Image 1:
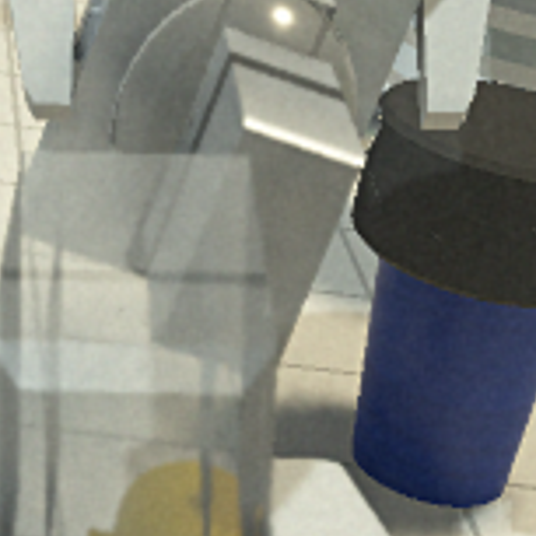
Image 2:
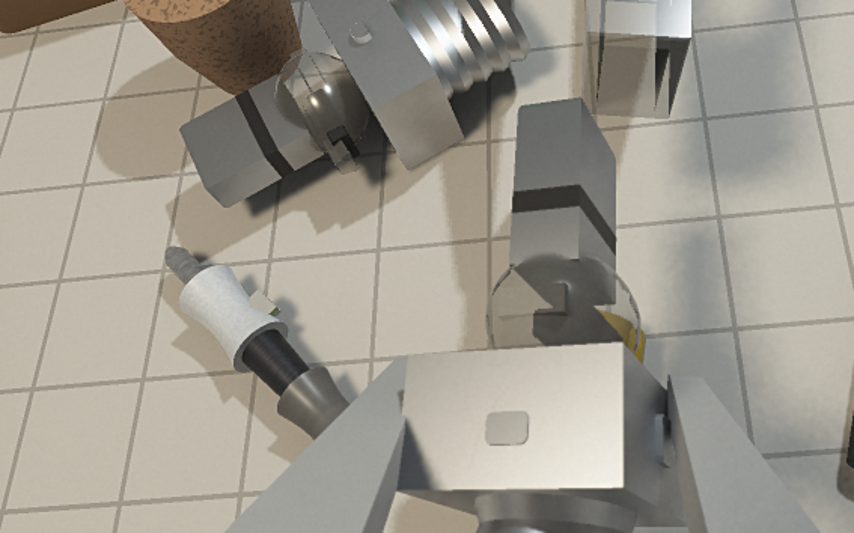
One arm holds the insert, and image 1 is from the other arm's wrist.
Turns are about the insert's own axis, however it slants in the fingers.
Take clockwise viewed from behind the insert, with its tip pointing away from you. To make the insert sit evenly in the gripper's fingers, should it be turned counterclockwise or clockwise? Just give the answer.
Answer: Clockwise

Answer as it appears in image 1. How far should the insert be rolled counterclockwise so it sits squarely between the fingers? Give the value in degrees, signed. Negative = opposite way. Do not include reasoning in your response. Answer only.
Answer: +19

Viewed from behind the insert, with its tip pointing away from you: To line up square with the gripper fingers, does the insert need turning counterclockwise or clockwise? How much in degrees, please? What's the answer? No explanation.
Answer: Clockwise, 19°

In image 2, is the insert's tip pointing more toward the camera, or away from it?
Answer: Away

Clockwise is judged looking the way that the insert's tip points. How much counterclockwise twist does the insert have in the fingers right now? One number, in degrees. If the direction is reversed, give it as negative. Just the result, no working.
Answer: +19
